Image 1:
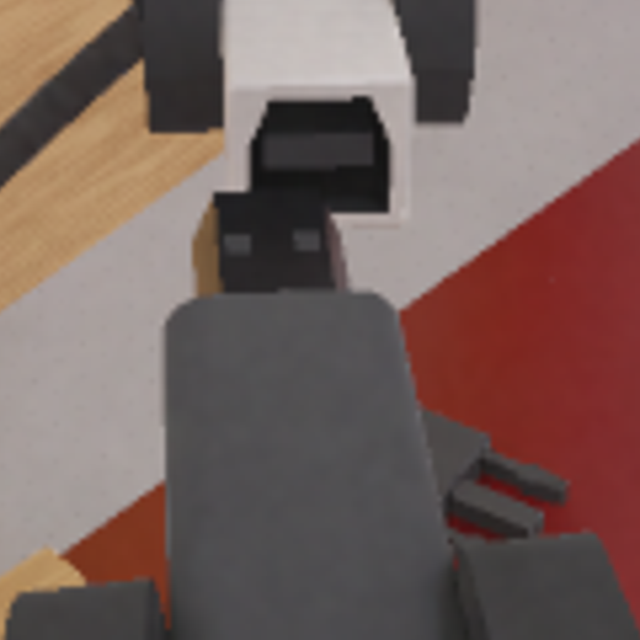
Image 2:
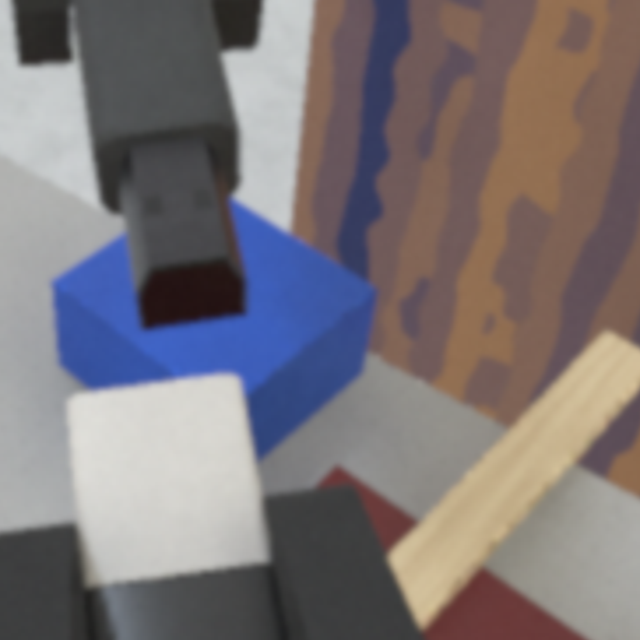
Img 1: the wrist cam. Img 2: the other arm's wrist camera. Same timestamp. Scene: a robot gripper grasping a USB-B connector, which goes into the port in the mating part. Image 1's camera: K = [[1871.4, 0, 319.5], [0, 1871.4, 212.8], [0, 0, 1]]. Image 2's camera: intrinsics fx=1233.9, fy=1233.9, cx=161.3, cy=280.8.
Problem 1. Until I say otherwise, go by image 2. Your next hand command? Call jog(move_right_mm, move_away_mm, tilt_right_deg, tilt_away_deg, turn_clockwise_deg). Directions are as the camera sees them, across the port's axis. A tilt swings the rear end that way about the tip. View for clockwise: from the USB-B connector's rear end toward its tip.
jog(-3.6, -0.1, 1, 0, 0)
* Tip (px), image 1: (266, 246)
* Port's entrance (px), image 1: (320, 157)
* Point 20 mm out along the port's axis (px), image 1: (348, 347)
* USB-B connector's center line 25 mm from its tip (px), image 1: (301, 546)
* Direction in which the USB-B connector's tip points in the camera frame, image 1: [-0.08, -0.50, 0.86]
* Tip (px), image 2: (192, 295)
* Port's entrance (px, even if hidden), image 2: (158, 422)
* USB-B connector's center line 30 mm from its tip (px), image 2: (140, 18)
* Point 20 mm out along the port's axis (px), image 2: (127, 196)
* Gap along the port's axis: 9.9 mm
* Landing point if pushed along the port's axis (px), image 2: (212, 415)
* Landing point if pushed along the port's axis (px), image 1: (258, 159)
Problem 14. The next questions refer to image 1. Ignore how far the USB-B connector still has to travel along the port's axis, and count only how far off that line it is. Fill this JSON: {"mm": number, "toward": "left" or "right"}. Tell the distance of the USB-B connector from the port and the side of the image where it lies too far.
{"mm": 3.6, "toward": "left"}
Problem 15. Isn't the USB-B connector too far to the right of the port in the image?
No
